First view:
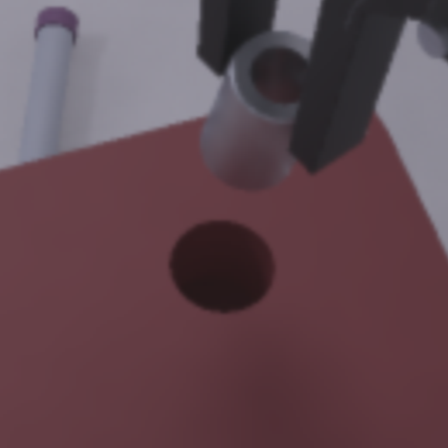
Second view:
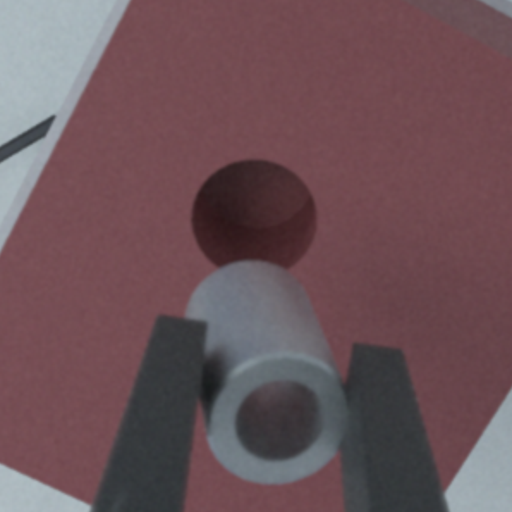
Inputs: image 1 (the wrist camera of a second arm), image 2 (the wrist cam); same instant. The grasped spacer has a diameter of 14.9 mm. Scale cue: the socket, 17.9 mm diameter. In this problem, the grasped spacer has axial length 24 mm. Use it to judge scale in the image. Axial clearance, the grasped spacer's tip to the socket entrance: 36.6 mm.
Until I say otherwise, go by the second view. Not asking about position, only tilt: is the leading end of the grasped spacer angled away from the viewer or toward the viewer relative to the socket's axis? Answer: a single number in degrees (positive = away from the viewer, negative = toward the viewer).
-1

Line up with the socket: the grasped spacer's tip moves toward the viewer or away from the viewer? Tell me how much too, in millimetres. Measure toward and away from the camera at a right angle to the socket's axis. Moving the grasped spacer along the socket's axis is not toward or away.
Away, 1.0 mm

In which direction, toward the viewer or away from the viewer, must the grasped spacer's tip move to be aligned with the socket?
Away

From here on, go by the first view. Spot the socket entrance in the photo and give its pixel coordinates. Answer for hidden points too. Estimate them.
(222, 266)

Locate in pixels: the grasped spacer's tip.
(248, 146)

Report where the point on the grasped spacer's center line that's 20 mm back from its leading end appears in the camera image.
(276, 87)

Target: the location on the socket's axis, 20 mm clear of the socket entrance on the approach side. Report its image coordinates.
(233, 205)

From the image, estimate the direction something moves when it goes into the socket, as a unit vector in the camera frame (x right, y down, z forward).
[-0.01, 0.50, 0.87]

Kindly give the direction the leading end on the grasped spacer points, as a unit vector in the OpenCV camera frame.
[-0.11, 0.38, 0.92]

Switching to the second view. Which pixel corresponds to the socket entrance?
(254, 219)

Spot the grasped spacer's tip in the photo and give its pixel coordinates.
(248, 320)

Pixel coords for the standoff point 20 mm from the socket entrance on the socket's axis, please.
(250, 273)

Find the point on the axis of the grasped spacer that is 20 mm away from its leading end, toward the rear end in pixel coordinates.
(274, 403)

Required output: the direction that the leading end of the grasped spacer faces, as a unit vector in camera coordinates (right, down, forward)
[-0.18, -0.30, 0.94]

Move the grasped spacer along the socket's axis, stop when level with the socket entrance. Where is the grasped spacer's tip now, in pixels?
(255, 213)

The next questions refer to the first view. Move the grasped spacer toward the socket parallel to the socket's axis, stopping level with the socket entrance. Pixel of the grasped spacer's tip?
(226, 262)

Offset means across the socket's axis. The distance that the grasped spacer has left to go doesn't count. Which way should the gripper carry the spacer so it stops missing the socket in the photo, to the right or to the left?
It should carry it to the left.

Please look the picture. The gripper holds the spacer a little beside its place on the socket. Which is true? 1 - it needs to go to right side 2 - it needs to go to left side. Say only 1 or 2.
2
